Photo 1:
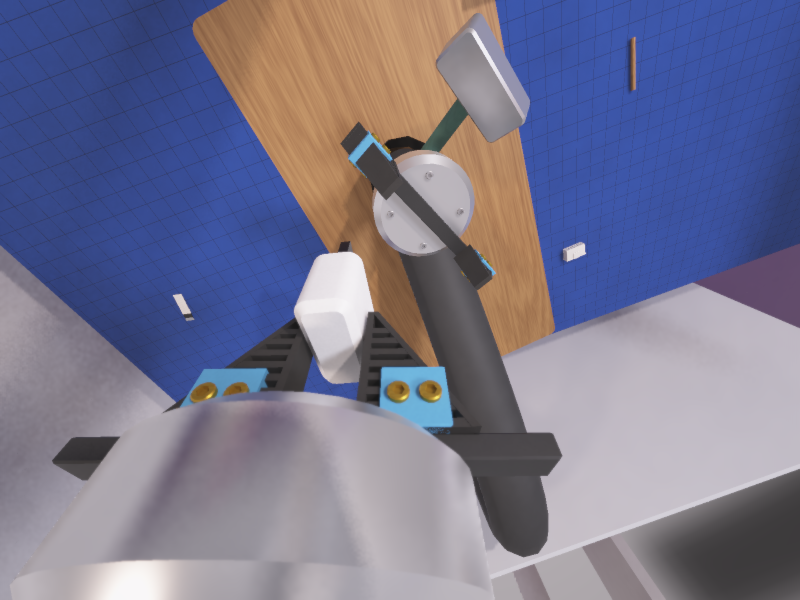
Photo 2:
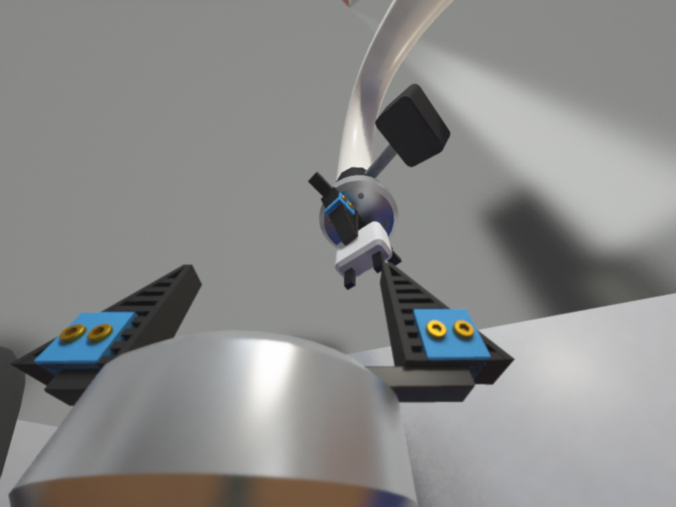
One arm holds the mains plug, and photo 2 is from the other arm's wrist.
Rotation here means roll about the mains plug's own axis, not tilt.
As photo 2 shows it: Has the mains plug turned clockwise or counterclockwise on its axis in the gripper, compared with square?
clockwise
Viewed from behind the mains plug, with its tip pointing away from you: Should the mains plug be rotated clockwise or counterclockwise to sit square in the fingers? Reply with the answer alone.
clockwise
